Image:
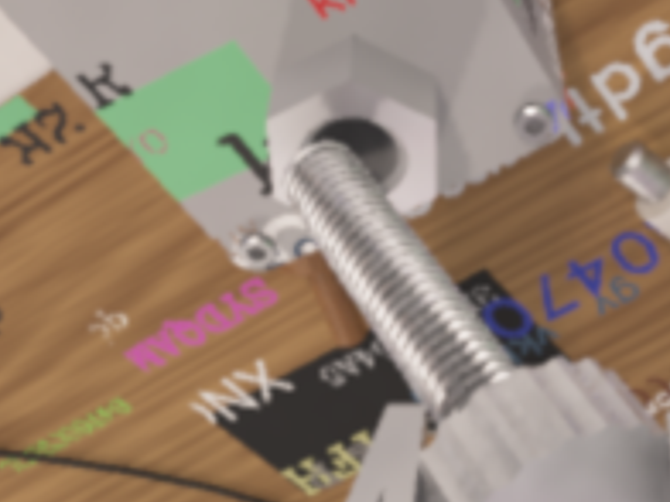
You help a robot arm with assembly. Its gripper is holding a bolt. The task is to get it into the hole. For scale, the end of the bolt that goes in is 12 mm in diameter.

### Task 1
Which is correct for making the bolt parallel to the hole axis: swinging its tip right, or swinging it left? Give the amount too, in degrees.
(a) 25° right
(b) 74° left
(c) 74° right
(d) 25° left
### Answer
a
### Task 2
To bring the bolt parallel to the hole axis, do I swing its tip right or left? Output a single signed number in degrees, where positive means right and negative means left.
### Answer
25
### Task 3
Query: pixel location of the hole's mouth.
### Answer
(353, 160)
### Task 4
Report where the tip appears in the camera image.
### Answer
(319, 174)
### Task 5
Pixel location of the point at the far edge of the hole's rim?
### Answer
(350, 195)
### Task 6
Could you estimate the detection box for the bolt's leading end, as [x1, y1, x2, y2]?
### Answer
[281, 140, 355, 207]
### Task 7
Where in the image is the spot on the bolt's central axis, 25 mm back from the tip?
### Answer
(390, 273)
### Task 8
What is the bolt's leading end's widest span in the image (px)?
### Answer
79
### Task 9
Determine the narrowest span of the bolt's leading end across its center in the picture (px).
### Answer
60
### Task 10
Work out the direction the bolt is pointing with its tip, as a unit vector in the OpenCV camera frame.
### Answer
[-0.50, -0.57, 0.65]
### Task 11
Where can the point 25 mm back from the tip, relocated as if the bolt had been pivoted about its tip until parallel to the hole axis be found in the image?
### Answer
(306, 288)
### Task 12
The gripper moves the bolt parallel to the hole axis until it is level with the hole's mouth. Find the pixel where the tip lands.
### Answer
(321, 154)
